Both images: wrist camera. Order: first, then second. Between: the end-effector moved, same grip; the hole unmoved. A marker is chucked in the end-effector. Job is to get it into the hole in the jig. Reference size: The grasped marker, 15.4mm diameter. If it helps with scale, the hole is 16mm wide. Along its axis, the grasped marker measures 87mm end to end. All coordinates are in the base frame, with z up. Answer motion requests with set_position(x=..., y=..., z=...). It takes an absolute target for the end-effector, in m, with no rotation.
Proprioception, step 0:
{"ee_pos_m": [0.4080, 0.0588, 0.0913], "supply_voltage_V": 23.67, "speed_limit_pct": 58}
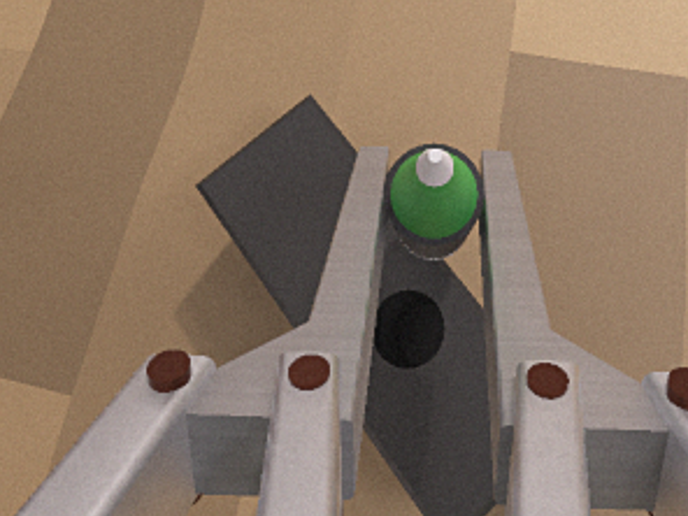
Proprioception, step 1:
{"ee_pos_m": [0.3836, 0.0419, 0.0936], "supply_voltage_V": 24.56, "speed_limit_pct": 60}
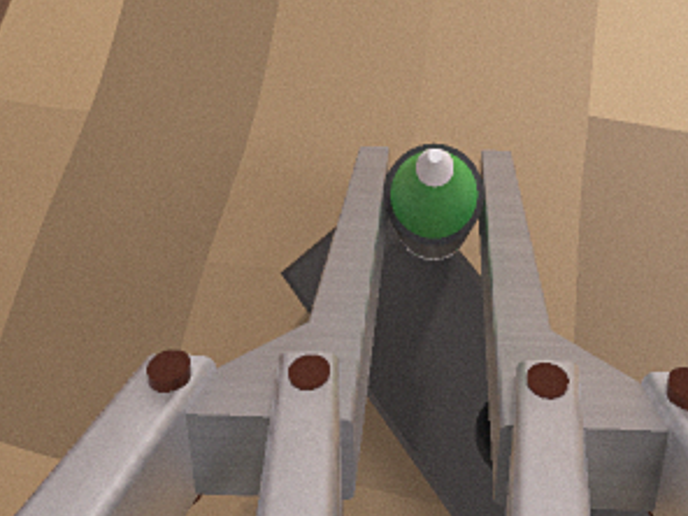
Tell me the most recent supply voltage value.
24.56 V

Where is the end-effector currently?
[0.3836, 0.0419, 0.0936]

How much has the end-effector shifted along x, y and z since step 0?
[-0.0244, -0.0169, 0.0023]
